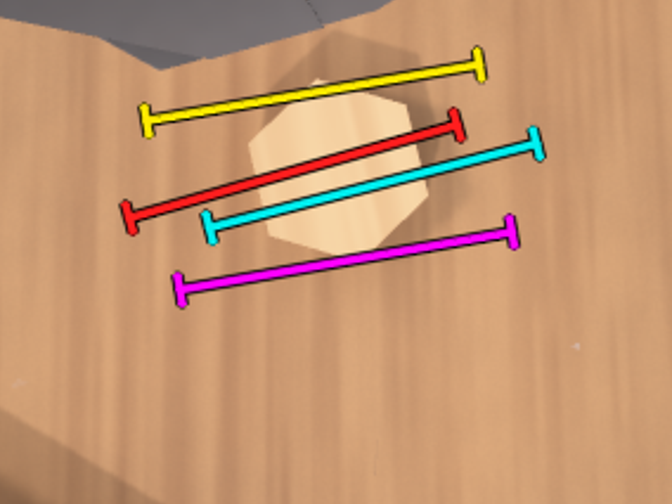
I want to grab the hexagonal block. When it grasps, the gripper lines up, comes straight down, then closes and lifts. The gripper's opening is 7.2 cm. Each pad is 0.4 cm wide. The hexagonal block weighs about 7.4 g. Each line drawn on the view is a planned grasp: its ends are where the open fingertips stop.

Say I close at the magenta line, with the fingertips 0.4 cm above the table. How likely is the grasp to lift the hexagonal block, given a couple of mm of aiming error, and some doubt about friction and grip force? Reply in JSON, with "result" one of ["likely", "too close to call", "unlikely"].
{"result": "unlikely"}
